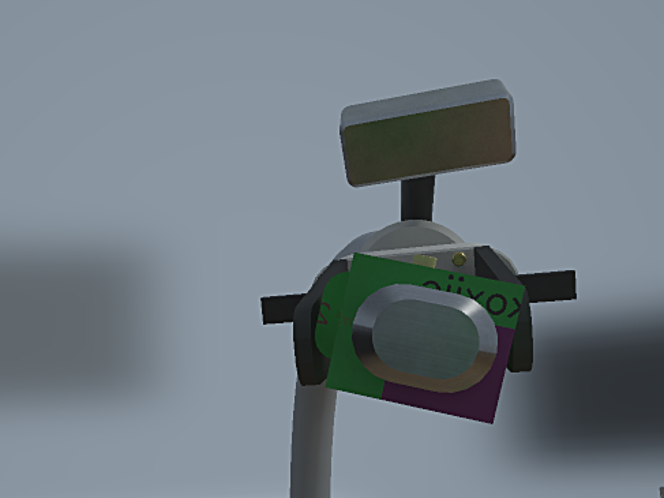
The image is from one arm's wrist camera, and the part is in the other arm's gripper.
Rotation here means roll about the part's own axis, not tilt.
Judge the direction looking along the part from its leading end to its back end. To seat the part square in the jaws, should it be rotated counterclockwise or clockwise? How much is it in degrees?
Counterclockwise, 16°
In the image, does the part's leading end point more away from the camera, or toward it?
Toward
